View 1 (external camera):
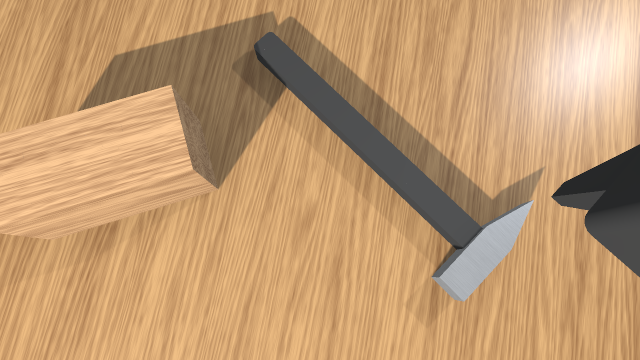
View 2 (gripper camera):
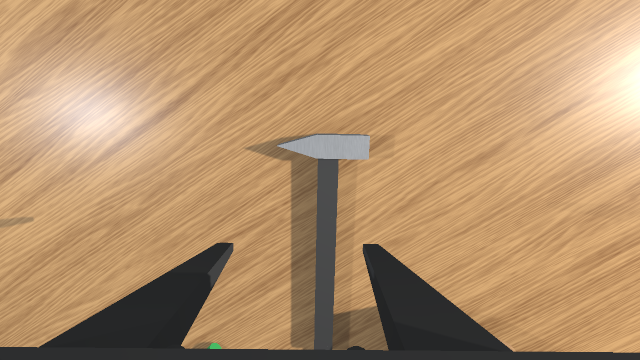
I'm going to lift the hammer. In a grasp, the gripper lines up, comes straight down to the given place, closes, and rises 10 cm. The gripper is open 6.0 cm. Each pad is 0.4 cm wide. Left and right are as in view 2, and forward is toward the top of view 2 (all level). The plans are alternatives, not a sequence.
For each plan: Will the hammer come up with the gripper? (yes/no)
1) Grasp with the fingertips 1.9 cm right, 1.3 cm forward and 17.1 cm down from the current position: yes
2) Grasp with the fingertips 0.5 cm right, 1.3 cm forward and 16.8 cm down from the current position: yes
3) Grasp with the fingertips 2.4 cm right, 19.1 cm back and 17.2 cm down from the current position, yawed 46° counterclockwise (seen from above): no
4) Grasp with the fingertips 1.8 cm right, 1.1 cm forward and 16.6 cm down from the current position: yes
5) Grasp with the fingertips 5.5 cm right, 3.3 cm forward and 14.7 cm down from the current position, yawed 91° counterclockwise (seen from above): no
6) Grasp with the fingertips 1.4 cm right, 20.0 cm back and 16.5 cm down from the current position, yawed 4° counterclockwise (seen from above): no
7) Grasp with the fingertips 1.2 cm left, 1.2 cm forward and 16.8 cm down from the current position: no
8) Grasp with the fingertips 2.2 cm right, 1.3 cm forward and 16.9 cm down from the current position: yes
